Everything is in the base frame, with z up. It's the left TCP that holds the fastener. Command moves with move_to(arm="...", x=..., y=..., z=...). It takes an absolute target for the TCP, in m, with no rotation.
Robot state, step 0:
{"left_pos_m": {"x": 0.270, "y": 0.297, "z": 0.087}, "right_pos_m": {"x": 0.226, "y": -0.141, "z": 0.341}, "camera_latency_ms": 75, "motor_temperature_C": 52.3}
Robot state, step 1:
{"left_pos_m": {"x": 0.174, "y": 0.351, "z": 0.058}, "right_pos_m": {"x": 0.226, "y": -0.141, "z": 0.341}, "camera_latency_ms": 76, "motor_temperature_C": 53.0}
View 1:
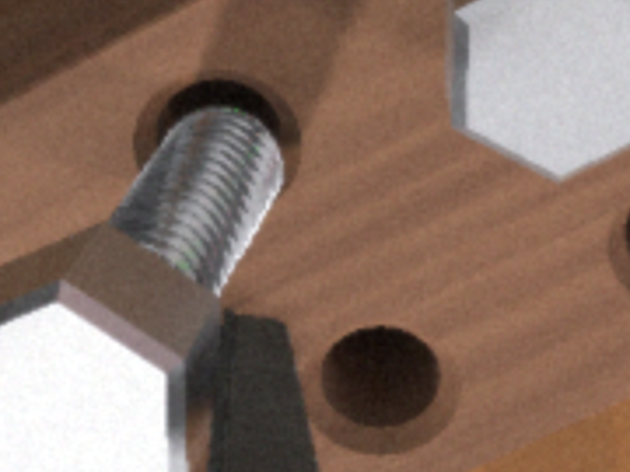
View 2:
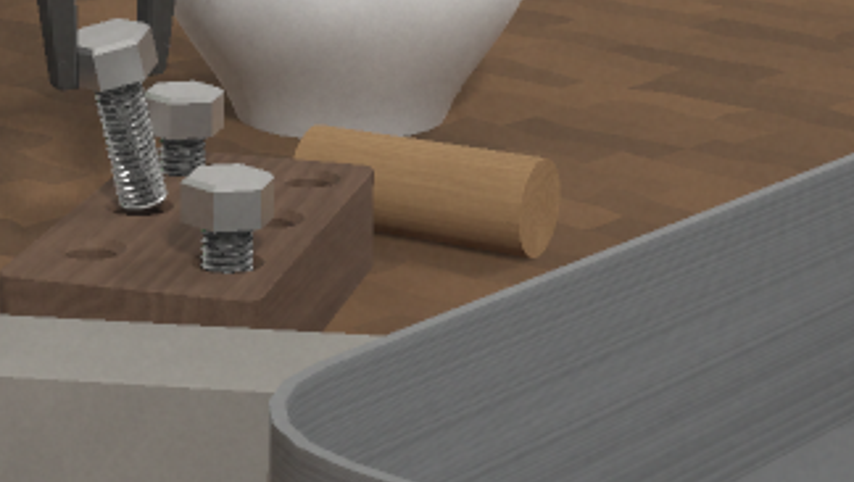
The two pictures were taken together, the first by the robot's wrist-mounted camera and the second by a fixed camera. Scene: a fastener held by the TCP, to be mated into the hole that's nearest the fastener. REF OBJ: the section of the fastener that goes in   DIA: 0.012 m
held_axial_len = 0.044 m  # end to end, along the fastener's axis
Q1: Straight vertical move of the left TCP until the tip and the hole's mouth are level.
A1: move_to(arm="left", x=0.174, y=0.351, z=0.057)
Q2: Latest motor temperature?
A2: 53.0 C
